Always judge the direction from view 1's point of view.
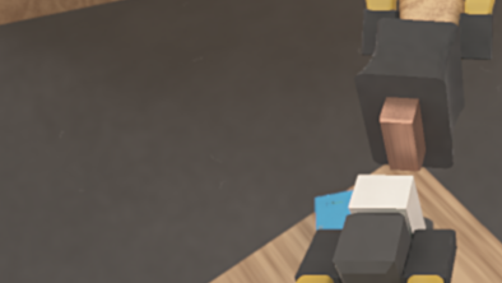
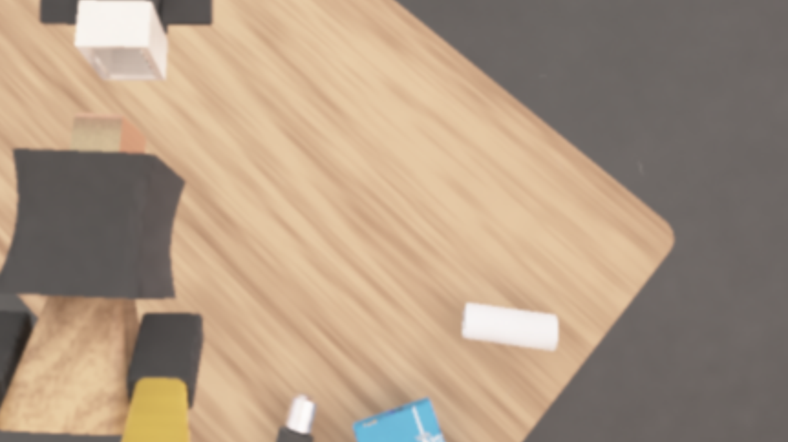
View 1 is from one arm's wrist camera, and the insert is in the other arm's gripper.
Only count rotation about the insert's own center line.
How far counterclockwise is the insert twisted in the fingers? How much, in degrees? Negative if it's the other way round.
0
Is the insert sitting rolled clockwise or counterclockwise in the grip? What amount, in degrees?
0°
